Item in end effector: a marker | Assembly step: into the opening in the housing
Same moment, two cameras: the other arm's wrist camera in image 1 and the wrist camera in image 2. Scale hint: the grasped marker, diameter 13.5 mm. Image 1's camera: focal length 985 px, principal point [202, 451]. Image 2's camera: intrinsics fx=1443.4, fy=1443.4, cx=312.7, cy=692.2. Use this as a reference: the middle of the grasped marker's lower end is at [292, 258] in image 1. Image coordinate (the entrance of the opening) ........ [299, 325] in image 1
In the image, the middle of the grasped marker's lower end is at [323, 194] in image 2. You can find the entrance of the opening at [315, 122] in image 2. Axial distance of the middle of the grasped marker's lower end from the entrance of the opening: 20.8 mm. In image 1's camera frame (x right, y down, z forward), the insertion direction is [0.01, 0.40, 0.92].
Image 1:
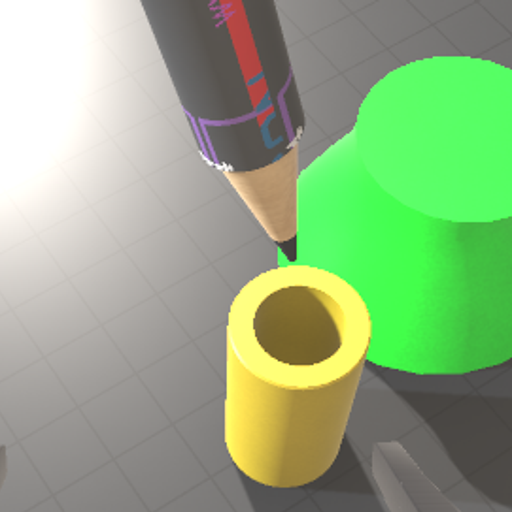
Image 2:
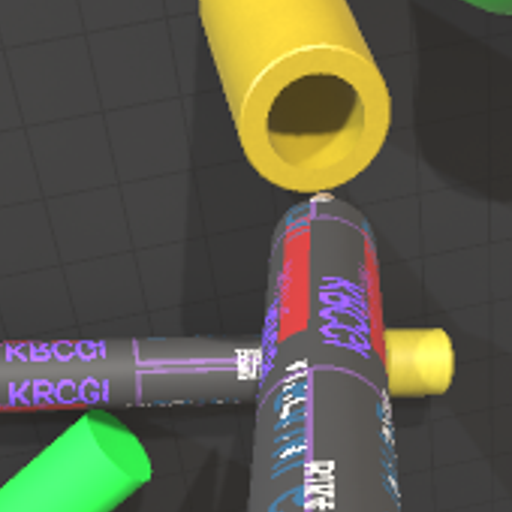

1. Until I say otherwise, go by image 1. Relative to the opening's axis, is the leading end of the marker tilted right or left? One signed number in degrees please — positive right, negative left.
17.0

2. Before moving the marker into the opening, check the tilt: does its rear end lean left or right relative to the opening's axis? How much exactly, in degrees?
left, 17.0 degrees

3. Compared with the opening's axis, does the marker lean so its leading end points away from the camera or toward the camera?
toward

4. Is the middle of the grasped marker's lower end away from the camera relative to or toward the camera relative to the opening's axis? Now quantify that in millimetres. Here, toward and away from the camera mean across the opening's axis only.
toward, 1.7 mm

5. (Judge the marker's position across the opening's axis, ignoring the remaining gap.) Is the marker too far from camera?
No

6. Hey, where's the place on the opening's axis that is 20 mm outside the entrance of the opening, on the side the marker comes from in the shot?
[310, 253]

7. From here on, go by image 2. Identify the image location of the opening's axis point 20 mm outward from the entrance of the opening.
[342, 190]

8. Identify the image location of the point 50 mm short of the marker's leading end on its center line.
[323, 325]

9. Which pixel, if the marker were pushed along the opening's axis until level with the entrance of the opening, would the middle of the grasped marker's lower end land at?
[296, 123]

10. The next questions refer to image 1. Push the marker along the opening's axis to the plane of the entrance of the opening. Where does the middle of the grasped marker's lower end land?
[283, 332]

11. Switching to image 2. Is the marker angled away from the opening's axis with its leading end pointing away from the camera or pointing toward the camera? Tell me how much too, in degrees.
away, 16.6 degrees

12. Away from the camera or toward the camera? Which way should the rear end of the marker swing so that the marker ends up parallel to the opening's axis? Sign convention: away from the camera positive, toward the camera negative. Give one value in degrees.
16.6

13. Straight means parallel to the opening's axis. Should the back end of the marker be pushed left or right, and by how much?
Right, 5.8°
